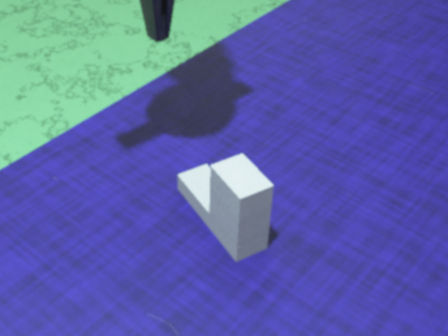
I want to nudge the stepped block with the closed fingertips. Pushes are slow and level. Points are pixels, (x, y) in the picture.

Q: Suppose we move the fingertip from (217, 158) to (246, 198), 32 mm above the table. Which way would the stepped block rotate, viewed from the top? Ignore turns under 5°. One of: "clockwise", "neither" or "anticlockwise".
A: clockwise
